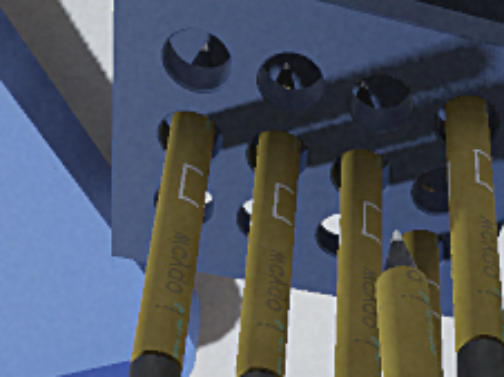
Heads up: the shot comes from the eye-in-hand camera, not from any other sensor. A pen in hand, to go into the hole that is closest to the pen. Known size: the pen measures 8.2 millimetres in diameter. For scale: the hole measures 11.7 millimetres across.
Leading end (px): (396, 232)
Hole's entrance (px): (381, 104)
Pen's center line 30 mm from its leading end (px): (409, 367)
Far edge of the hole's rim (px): (381, 131)
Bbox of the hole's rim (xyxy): [349, 76, 412, 131]
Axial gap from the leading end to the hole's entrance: 37.7 mm
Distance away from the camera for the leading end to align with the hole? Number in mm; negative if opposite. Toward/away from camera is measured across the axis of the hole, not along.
4.0
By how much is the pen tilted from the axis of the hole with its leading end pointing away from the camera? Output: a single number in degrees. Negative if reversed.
4
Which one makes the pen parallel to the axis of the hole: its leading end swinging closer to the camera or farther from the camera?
Closer
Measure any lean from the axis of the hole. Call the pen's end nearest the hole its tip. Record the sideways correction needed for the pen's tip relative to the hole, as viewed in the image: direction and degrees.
Right, 3°
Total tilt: 5 degrees
